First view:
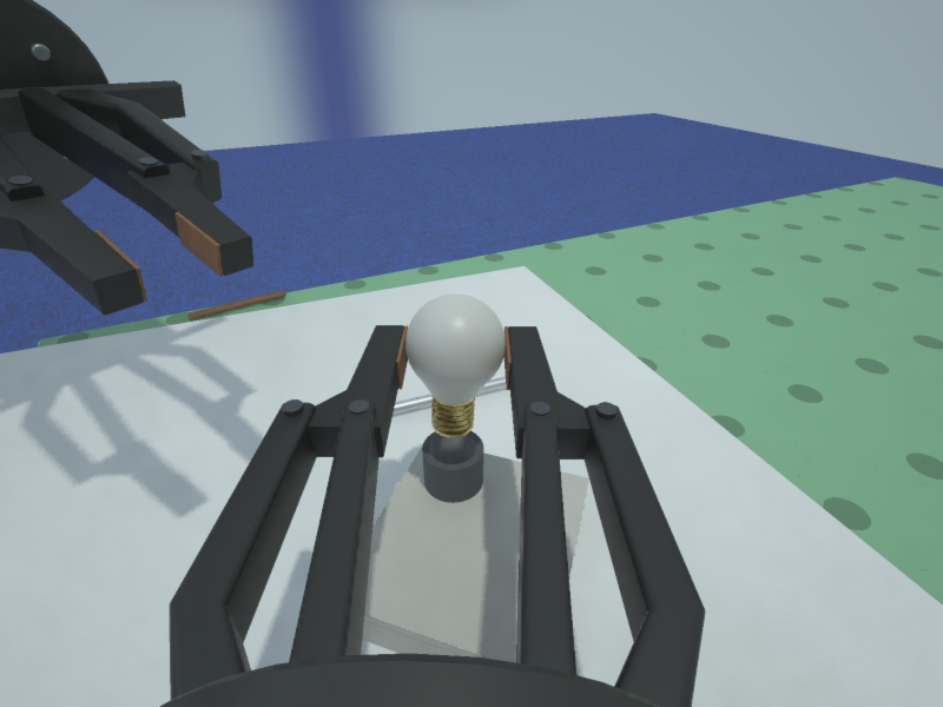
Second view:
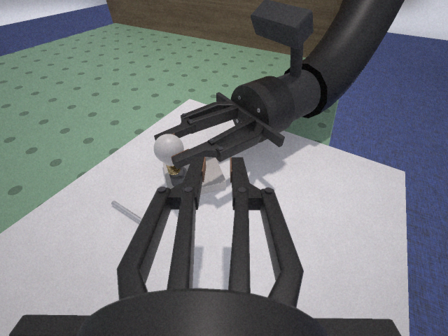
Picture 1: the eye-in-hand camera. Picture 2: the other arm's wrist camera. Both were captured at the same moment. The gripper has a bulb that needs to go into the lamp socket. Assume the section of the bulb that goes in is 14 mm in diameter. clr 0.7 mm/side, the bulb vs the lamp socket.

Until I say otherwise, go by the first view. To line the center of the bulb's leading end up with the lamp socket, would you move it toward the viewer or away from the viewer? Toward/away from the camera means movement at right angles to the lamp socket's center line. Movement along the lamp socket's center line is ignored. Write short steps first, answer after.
The first view: leading end at (452,424), lamp socket at (453,447)
The second view: leading end at (174,170), lamp socket at (178,172)
Let g be the gap along the axis, d the offset away from the first view's camera, and s the offset to the right in the first view
s ≈ -0.1 mm
In the first view it looks 7.3 mm out along the axis: 0.73 g + 0.69 d = 7.3
In the second view it looks -3.6 mm across the axis (right is positive): -0.92 d - 0.38 s = -3.6
Solving: g = 6.3 mm, d = 4.0 mm
Answer: toward
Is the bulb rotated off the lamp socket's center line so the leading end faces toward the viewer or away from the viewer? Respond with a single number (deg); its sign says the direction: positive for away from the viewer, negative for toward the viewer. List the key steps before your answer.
Leading end at (452,424)
30 mm back along its center line: (455,347)
If it were straight, that would be at (450,347)
The difference has a component of 0.4 px toward the viewer
At about 1.8 px/mm, that's 0.4 / 1.8 = 0.2 mm
Its tail end leans asin(0.2 / 30) = 0° that way
Answer: 0
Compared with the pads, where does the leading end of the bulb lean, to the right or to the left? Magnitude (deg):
left, 3°
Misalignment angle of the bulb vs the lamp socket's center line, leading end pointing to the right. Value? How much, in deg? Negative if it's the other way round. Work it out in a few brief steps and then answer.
Leading end at (452,424)
30 mm back along its center line: (455,347)
If it were straight, that would be at (450,347)
The difference has a component of 4.9 px to the right
At about 3.38 px/mm, that's 4.9 / 3.38 = 1.4 mm
Its tail end leans asin(1.4 / 30) = 3° that way, so its leading end points to the left
Answer: -3
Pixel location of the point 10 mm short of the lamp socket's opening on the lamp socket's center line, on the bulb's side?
(452,424)
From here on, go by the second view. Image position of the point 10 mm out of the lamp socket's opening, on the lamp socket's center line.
(177,166)
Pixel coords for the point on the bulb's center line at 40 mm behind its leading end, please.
(167,141)
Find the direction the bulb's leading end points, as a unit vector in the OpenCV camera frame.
[0.00, 0.71, 0.71]
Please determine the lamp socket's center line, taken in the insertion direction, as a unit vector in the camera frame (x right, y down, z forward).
[-0.02, 0.68, 0.74]
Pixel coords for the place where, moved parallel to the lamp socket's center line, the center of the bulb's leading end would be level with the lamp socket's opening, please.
(175,174)
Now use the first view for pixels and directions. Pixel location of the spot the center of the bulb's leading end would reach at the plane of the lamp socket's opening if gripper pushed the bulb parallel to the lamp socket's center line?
(452,439)
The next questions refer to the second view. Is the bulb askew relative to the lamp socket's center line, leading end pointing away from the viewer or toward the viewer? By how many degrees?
toward, 3°
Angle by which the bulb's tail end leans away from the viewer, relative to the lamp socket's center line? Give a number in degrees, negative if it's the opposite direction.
3
